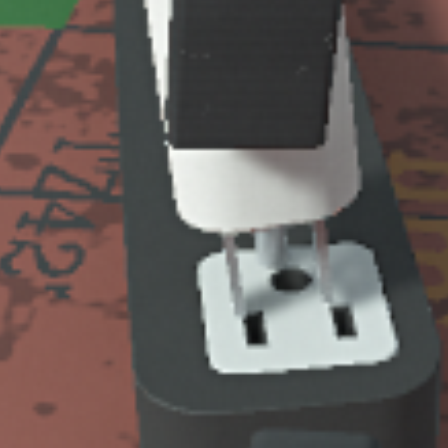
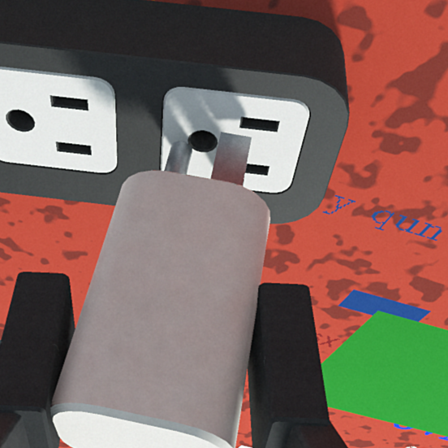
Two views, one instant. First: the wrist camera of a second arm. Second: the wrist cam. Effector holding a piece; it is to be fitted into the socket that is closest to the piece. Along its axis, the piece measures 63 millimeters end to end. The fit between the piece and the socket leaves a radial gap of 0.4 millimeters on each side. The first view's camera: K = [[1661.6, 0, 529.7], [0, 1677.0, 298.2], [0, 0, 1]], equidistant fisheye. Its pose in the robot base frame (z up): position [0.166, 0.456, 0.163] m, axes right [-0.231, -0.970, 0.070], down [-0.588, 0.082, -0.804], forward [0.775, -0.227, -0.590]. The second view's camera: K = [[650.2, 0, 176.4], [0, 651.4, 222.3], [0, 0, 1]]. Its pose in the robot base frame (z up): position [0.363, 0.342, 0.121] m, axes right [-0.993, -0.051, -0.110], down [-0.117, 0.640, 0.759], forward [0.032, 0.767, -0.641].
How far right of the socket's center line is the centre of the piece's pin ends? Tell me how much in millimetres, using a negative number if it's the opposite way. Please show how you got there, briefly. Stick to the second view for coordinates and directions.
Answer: Tip at (209, 152), socket at (230, 144)
Gap along the axis ≈ 0.9 mm
Pushed straight in, it lands at (209, 149)
Its miss has a component of 20.3 px left
Scale that way ≈ 4.75 px/mm
Offset = 20.3 / 4.75 = 4.3 mm
Answer: -4.3
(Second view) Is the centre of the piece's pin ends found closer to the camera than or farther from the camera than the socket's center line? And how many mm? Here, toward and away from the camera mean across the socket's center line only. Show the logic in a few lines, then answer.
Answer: The second view: tip at (209, 152), socket at (230, 144)
The first view: tip at (278, 282), socket at (295, 303)
Let g be the gap along the axis, d the offset away from the second view's camera, and s the offset to the right in the second view
s ≈ -4.3 mm
In the second view it looks 1.9 mm out along the axis: 0.68 g + 0.73 d + 0.02 s = 1.9
In the first view it looks -2.4 mm across the axis (right is positive): -0.99 d + 0.14 s = -2.4
Solving: g = 1.0 mm, d = 1.8 mm
Answer: 1.8 mm farther
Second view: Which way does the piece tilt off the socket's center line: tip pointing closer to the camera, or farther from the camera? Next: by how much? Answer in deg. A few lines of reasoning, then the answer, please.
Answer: If it were straight, the piece would be seen about 44° from end-on
It's seen about 49° from end-on
Its rear end leans 49 - 44 = 5° farther from the camera, so its tip points closer to the camera
Answer: 5° closer
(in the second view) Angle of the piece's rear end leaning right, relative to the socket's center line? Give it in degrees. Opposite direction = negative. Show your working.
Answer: Tip at (209, 152)
50 mm back along its center line: (157, 372)
If it were straight, that would be at (185, 365)
The difference has a component of 28.0 px left
At about 6.06 px/mm, that's 28.0 / 6.06 = 4.6 mm
Its rear end leans asin(4.6 / 50) = 5° that way, so its tip points right
Answer: -5
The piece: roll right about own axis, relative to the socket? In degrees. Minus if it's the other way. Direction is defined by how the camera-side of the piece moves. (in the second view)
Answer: -1
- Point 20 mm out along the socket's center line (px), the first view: (293, 185)
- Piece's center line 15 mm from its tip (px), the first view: (266, 191)
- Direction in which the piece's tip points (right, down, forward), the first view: [0.04, 0.84, 0.54]
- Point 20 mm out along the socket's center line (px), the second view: (224, 216)
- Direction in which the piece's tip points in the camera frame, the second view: [0.20, -0.80, 0.57]
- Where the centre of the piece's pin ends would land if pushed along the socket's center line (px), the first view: (278, 287)
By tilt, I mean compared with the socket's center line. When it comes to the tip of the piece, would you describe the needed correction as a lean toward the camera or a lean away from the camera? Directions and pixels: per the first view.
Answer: Away
